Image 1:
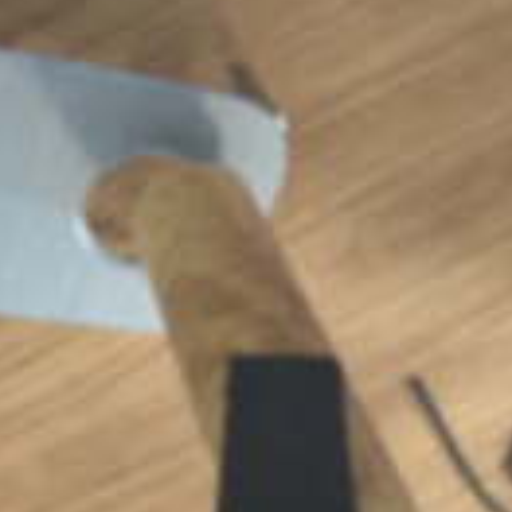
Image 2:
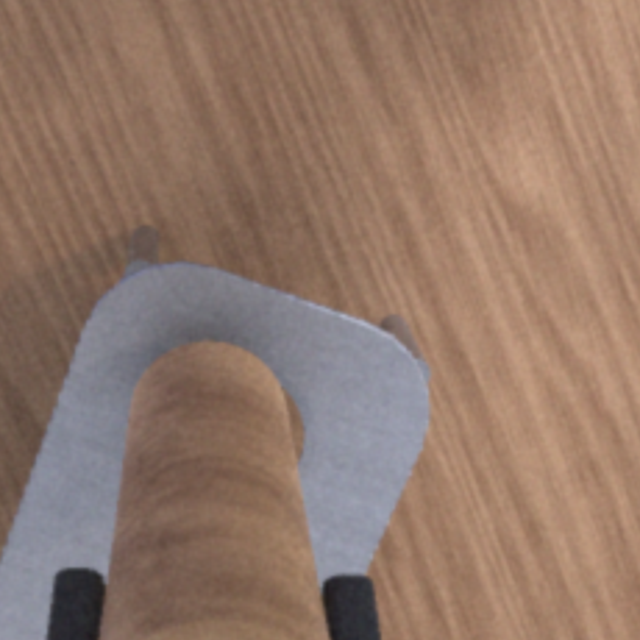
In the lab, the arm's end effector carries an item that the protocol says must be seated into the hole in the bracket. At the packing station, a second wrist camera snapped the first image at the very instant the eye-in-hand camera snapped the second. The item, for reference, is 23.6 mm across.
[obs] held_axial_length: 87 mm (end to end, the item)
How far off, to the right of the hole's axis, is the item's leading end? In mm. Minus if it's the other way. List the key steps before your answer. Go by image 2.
Tip at (208, 411), hole at (228, 440)
Gap along the axis ≈ 6.8 mm
Pushed straight in, it lands at (207, 396)
Its miss has a component of 19.0 px to the left
Scale that way ≈ 6.36 px/mm
Offset = 19.0 / 6.36 = 3.0 mm
Answer: -3.0
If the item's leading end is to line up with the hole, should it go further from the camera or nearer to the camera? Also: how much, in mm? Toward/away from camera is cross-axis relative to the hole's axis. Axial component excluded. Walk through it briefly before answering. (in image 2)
Image 2: tip at (208, 411), hole at (228, 440)
Image 1: tip at (190, 210), hole at (145, 211)
Let g be the gap along the axis, d the offset away from image 2's camera, and s the offset to the right in image 2
s ≈ -3.0 mm
In image 2 it looks -4.6 mm out along the axis: 0.37 g + 0.93 d + 0.02 s = -4.6
In image 1 it looks 2.6 mm out along the axis: 0.57 g - 0.15 d + 0.81 s = 2.6
Solving: g = 6.8 mm, d = -7.6 mm
Answer: Further, 7.6 mm
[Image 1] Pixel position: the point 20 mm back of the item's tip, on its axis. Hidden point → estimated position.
(216, 271)
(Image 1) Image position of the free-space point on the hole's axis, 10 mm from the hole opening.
(156, 240)
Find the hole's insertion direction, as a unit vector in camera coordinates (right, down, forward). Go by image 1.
[-0.30, -0.55, 0.78]
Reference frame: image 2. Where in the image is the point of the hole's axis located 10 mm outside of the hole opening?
(230, 465)
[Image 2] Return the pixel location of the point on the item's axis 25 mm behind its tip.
(209, 476)
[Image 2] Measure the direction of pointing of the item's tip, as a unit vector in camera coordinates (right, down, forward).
[-0.02, -0.29, 0.96]
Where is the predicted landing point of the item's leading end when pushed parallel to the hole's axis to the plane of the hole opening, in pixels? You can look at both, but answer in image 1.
(182, 191)
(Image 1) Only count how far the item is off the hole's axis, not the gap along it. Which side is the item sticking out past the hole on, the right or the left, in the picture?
right
